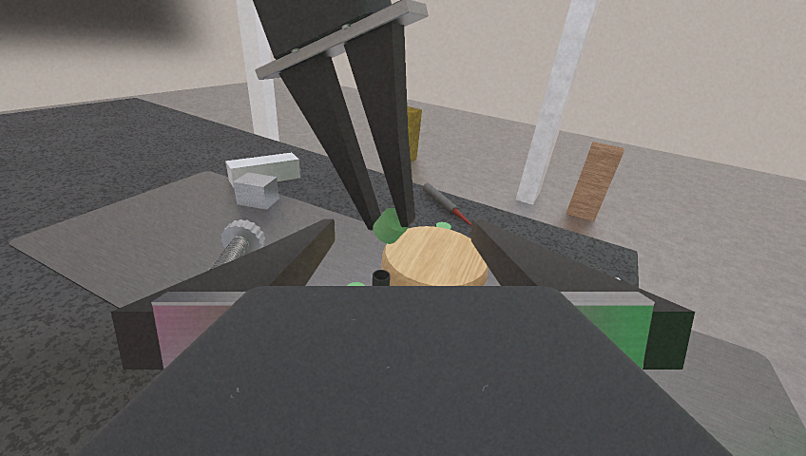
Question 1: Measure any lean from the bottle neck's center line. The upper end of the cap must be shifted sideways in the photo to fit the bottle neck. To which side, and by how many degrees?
Left, 27°

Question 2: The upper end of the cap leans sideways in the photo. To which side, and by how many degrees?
Right, 27°

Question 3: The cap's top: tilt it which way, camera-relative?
Away from the camera.

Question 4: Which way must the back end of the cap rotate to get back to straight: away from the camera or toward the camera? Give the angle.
Away from the camera, 17°
